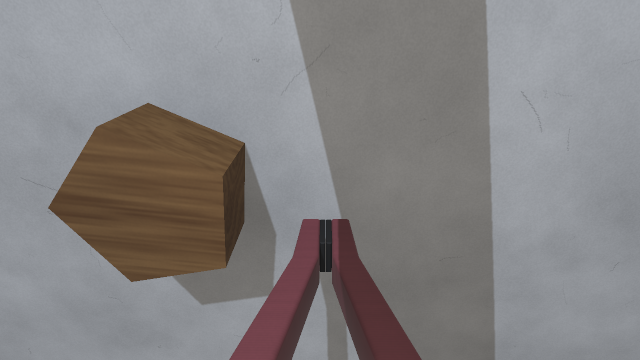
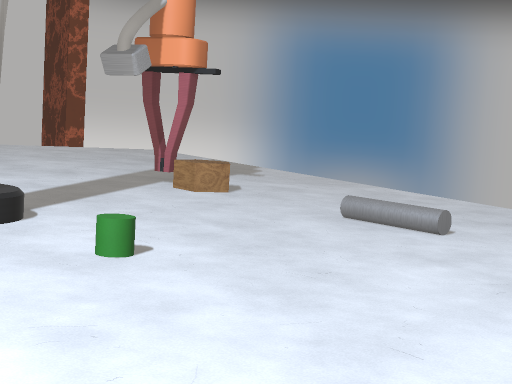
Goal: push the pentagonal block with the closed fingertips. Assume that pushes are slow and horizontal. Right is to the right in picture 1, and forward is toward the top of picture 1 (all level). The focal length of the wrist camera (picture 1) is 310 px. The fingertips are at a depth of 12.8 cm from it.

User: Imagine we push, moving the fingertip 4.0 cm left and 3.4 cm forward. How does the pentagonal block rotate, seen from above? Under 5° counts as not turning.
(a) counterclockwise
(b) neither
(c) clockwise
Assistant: a

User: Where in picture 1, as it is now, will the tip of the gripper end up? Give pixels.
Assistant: (217, 155)

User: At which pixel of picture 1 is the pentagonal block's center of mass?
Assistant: (166, 195)
